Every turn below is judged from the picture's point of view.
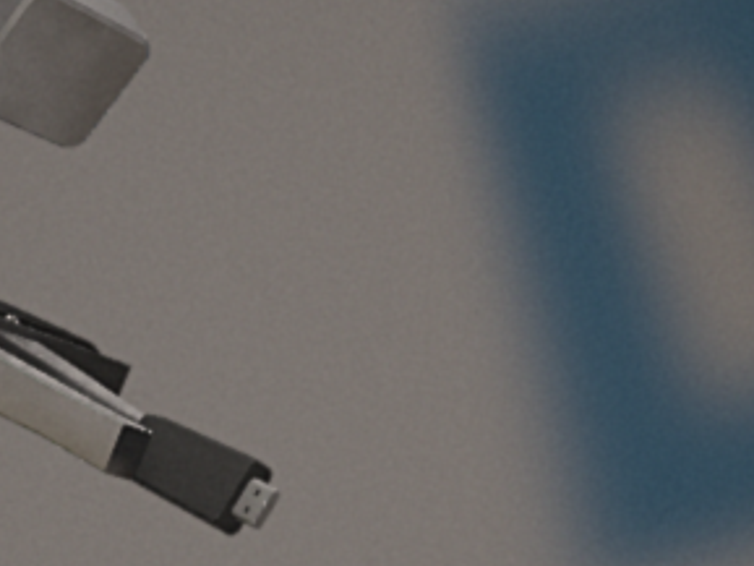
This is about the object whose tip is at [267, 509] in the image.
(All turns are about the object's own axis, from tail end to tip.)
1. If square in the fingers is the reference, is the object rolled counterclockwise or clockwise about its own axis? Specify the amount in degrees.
clockwise, 13°

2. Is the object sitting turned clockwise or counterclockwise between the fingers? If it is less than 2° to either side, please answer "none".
clockwise
